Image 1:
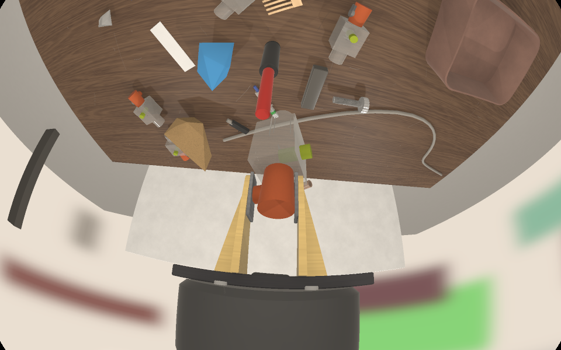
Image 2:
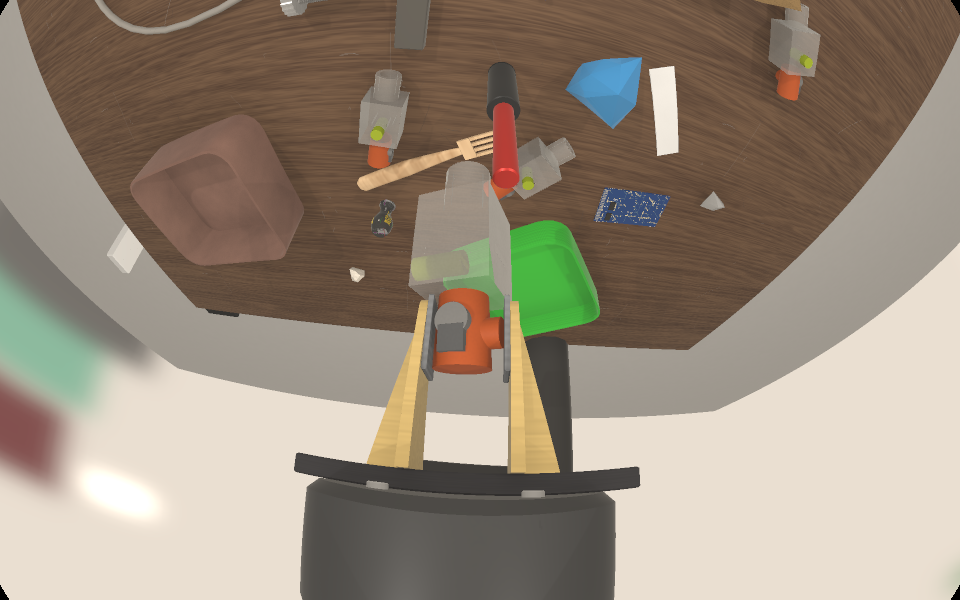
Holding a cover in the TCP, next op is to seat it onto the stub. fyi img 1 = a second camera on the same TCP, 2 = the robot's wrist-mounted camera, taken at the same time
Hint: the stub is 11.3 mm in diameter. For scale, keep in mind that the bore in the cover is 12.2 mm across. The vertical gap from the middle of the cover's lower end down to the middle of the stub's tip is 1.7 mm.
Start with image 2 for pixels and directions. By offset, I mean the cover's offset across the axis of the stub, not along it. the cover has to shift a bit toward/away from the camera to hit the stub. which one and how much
away, 2.9 mm
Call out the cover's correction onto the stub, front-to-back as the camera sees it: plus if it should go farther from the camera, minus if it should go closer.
+2.9 mm
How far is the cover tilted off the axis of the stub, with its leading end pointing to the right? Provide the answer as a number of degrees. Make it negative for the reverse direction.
-1
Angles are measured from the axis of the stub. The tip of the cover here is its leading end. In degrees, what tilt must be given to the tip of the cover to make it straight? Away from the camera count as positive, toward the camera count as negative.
+10°
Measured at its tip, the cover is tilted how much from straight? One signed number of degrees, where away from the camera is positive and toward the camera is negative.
-10°
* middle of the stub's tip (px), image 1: (262, 115)
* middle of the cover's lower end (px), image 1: (283, 119)
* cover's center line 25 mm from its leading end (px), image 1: (281, 141)
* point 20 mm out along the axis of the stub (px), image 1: (259, 135)
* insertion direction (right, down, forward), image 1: [0.03, -0.87, 0.50]
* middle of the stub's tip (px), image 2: (506, 179)
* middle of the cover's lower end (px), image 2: (468, 175)
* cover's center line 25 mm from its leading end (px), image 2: (466, 226)
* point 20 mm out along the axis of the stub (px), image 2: (507, 212)
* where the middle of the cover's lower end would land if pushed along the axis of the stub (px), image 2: (468, 173)
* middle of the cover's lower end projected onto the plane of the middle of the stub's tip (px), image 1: (283, 118)
